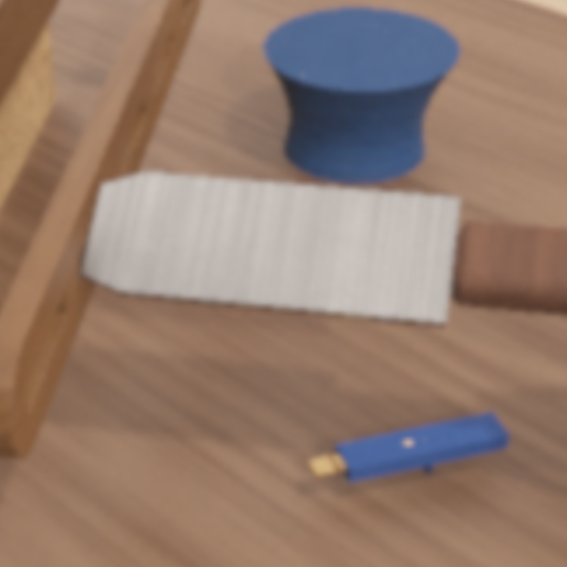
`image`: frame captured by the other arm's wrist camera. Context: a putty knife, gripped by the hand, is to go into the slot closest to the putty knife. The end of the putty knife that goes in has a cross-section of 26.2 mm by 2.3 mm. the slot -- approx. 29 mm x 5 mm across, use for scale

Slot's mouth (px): [95, 230]
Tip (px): [92, 230]
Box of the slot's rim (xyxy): [78, 182, 110, 281]
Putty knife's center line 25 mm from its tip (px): [221, 241]
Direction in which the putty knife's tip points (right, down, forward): [-0.98, -0.12, 0.17]
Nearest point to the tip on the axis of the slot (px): [104, 231]
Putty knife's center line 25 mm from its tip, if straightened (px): [222, 238]
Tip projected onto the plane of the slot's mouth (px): [83, 229]

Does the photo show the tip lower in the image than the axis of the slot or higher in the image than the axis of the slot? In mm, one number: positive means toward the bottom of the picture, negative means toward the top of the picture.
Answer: -0.1

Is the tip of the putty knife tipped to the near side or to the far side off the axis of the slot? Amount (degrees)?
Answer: 2° to the far side

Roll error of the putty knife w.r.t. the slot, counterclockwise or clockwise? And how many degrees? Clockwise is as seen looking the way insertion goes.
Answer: 26° counterclockwise

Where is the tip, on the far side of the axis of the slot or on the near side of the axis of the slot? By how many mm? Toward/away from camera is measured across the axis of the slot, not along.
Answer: Hard to tell from this view: somewhere between 20.0 mm to the near side and 6.0 mm to the near side. A closer look or another angle would help.

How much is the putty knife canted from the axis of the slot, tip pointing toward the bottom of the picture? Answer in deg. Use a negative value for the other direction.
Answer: -1

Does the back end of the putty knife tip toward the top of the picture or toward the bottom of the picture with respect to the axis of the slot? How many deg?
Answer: 1° down

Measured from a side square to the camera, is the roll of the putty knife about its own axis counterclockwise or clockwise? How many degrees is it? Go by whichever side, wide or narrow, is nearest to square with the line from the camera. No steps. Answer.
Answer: 32° clockwise
